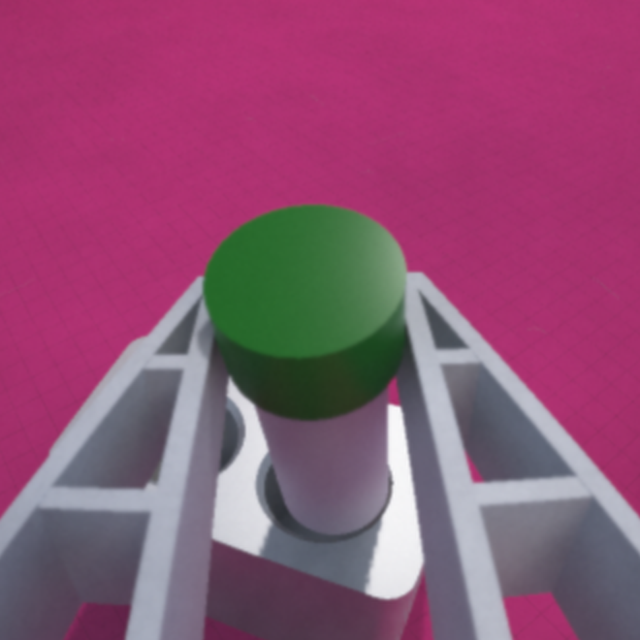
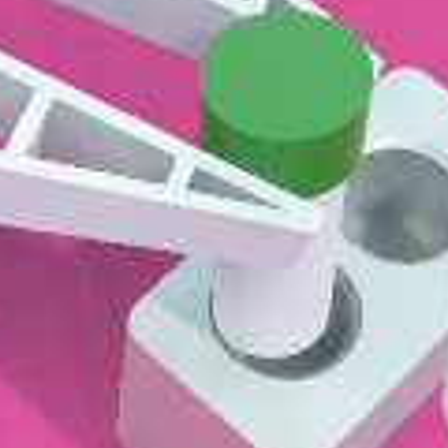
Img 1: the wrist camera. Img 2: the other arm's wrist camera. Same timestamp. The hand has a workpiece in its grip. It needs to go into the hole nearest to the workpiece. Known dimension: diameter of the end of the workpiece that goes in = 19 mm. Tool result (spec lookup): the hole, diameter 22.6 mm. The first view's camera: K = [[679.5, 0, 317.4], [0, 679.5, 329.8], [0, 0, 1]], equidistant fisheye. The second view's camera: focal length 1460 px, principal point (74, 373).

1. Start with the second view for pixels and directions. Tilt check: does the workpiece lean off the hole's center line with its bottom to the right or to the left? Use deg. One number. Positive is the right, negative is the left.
7
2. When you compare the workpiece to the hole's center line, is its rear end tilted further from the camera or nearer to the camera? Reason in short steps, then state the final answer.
If it were straight, the workpiece would be seen about 27° from end-on
It's seen about 33° from end-on
Its rear end leans 33 - 27 = 6° further from the camera, so its bottom points nearer to the camera
=> Further
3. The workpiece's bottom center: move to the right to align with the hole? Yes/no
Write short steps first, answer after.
Bottom at (270, 311), hole at (285, 310)
Gap along the axis ≈ 1.5 mm
Pushed straight in, it lands at (269, 315)
Its miss has a component of 14.0 px to the left
Scale that way ≈ 6.08 px/mm
Offset = 14.0 / 6.08 = 2.3 mm
=> Yes
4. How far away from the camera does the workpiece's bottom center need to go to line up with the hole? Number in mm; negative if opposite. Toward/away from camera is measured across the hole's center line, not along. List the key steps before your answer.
The second view: bottom at (270, 311), hole at (285, 310)
The first view: bottom at (335, 487), hole at (324, 481)
Let g be the gap along the axis, d the offset away from the second view's camera, and s the offset to the right in the second view
s ≈ -2.3 mm
In the second view it looks -0.9 mm out along the axis: 0.46 g + 0.89 d + 0.01 s = -0.9
In the first view it looks -1.0 mm out along the axis: 0.53 g - 0.08 d + 0.84 s = -1.0
Solving: g = 1.5 mm, d = -1.8 mm
=> 1.8
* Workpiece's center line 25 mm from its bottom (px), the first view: (325, 418)
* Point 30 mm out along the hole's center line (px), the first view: (324, 374)
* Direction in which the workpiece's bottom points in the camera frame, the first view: [0.08, 0.61, 0.79]
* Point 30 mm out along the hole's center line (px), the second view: (314, 219)
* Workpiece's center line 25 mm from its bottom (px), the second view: (276, 220)
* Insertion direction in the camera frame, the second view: [-0.01, 0.40, 0.92]
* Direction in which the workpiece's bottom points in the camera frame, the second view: [0.08, 0.51, 0.86]
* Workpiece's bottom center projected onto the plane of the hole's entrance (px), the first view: (335, 491)
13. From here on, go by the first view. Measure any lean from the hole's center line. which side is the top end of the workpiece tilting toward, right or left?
left
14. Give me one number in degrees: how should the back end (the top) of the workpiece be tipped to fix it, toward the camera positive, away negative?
-8°
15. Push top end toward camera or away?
away
